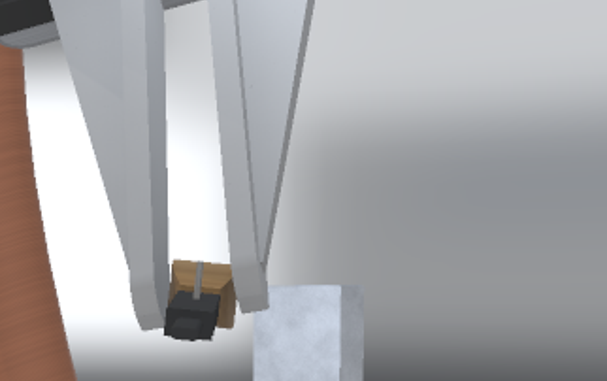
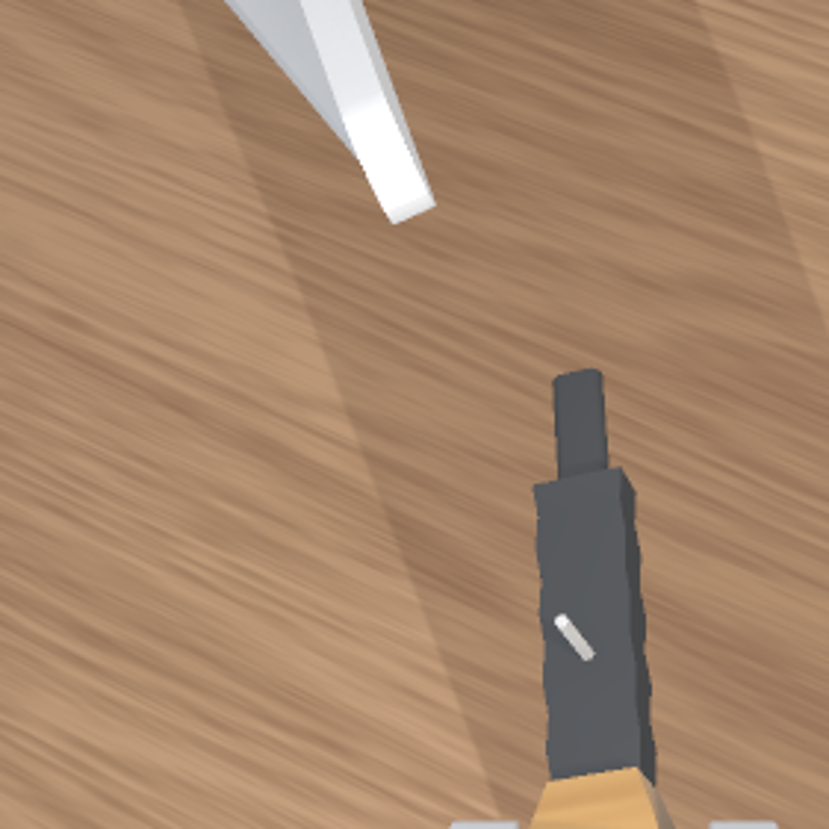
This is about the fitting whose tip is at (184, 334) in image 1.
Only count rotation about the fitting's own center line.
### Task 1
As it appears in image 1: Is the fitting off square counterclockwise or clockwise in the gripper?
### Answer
clockwise
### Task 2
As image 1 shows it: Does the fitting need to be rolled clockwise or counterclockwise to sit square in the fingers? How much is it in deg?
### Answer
counterclockwise, 17°
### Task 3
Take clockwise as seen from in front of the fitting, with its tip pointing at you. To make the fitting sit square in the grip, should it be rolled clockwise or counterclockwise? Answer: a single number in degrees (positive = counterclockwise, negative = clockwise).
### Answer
17
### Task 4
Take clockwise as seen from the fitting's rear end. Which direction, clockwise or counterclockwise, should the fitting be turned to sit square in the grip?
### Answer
clockwise
